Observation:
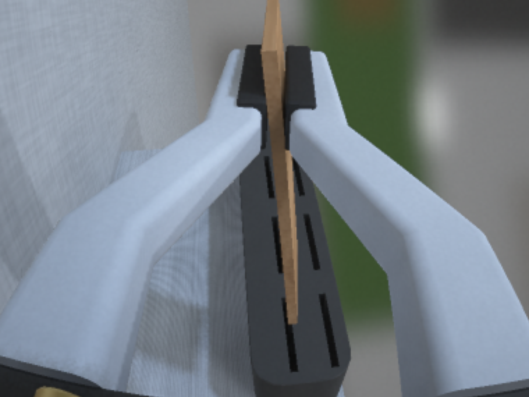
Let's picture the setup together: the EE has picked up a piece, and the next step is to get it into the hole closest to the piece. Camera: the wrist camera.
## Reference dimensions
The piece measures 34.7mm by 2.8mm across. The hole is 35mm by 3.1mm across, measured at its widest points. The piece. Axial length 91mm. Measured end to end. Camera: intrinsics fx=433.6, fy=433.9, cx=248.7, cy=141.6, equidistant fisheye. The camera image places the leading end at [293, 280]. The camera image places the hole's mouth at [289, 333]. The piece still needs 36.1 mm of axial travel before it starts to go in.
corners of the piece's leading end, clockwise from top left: [289, 242], [297, 242], [297, 323], [288, 324]
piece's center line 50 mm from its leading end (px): [284, 166]
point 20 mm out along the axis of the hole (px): [290, 308]
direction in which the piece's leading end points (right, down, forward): [0.11, 0.81, 0.58]
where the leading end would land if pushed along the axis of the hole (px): [290, 329]
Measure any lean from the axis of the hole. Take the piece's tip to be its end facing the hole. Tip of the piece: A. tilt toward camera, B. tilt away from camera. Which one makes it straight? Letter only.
B
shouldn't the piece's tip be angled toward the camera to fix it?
no
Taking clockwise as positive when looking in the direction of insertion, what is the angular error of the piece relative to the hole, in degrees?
7.0°
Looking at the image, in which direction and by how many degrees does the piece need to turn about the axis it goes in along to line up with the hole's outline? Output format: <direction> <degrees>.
counterclockwise 7.0
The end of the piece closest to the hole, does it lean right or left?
It leans right.
